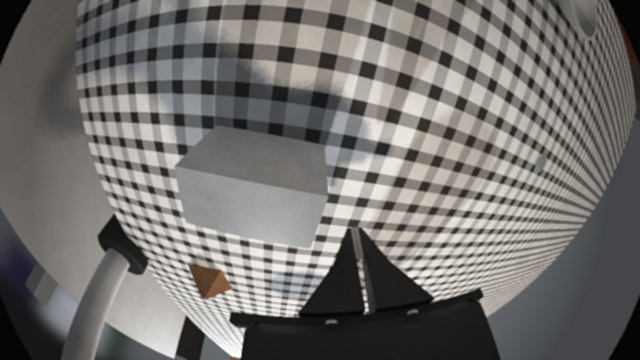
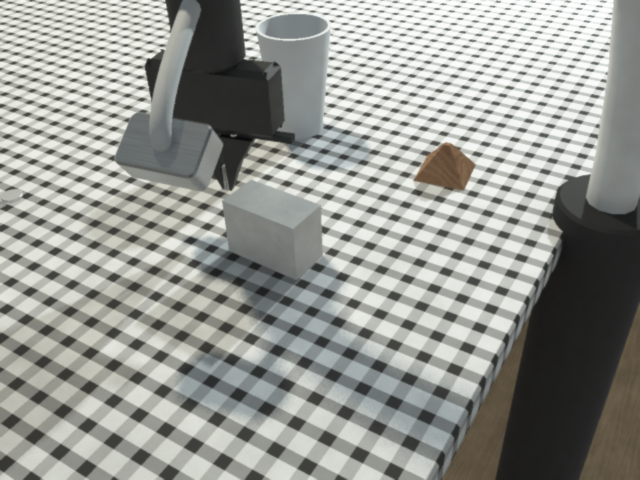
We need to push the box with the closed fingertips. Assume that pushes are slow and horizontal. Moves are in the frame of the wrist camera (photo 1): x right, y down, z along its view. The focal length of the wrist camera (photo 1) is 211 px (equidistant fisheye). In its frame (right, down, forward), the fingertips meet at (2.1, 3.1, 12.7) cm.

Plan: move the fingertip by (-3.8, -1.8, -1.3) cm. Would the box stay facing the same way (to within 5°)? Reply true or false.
true

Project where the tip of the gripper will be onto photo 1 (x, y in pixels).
(287, 202)

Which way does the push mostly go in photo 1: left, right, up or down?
left

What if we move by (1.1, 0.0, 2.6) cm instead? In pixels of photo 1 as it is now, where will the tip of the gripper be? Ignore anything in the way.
(363, 221)

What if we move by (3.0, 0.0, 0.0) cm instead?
(399, 227)

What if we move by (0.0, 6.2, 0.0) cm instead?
(349, 312)

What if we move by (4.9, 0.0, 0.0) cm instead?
(424, 226)

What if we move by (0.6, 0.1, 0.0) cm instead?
(363, 231)

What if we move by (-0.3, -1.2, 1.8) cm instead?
(345, 206)
